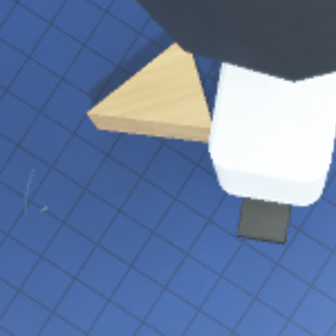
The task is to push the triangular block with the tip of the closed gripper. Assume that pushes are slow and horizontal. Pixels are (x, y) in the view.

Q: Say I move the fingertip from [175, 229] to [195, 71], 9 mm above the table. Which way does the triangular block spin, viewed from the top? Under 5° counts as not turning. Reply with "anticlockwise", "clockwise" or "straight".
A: anticlockwise
